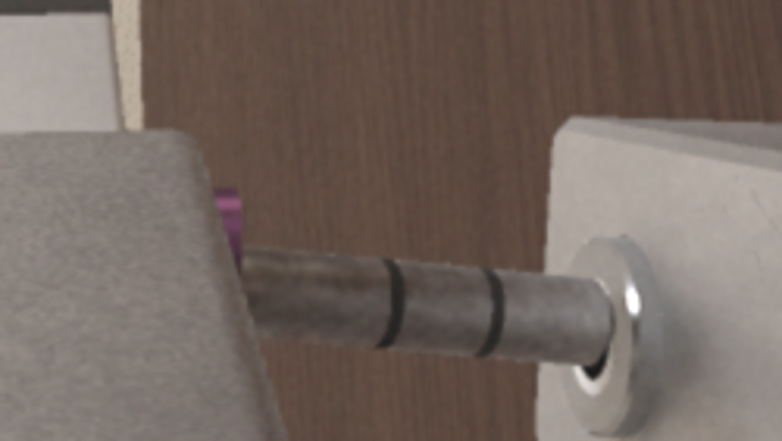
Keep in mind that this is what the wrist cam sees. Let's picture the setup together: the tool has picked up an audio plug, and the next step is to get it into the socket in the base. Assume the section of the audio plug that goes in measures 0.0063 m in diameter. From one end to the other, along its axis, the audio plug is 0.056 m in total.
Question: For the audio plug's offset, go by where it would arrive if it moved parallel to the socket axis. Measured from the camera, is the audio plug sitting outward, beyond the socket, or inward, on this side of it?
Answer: Inward
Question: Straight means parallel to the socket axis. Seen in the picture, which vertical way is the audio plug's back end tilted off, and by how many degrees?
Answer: Up, 3.4°
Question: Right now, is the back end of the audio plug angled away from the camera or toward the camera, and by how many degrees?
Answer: Toward the camera, 7.4 degrees
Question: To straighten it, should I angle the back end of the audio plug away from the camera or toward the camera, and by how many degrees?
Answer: Away from the camera, 7.4 degrees
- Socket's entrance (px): (593, 336)
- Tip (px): (599, 323)
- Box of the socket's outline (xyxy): [576, 291, 610, 380]
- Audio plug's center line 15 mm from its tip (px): (406, 305)
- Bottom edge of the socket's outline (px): (593, 381)
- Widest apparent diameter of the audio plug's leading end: 61 px
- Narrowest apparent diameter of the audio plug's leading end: 31 px
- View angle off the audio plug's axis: 60.7°
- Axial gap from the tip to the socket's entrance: 2 mm
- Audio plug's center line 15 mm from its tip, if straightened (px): (396, 318)
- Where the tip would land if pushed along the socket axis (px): (619, 323)
